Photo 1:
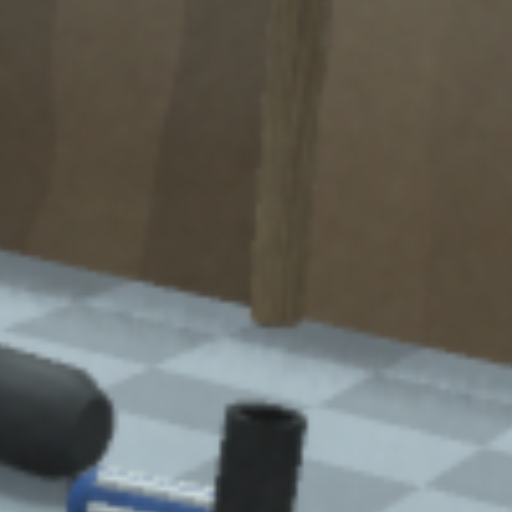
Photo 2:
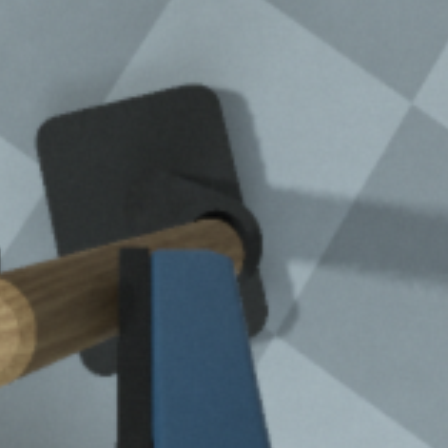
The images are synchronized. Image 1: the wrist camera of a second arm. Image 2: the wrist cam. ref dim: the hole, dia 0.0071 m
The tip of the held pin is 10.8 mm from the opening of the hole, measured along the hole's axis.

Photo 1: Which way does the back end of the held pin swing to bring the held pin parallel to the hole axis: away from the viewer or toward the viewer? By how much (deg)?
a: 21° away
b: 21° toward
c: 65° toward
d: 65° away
b

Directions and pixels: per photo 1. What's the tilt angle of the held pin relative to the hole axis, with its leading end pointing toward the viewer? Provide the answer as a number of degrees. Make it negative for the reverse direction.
21

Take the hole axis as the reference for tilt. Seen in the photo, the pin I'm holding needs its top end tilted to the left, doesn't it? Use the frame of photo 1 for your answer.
No

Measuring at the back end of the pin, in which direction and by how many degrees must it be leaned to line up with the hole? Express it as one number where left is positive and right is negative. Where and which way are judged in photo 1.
-4°

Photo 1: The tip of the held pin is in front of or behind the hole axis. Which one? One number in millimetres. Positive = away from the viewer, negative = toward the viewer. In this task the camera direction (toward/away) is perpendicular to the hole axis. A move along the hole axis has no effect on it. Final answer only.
2

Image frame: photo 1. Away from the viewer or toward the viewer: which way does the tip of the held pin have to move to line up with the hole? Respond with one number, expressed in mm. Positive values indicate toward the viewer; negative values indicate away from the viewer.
2
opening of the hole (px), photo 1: [266, 414]
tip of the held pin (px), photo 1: [276, 325]
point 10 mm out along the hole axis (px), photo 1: [278, 336]
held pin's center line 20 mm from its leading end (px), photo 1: [287, 163]
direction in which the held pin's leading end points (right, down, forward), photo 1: [-0.07, 1.00, 0.04]
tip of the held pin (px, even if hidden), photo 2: [213, 253]
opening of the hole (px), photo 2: [217, 243]
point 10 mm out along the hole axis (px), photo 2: [230, 252]
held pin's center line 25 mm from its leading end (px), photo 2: [149, 275]
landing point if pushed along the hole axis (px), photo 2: [200, 244]
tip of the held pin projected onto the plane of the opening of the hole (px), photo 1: [263, 409]
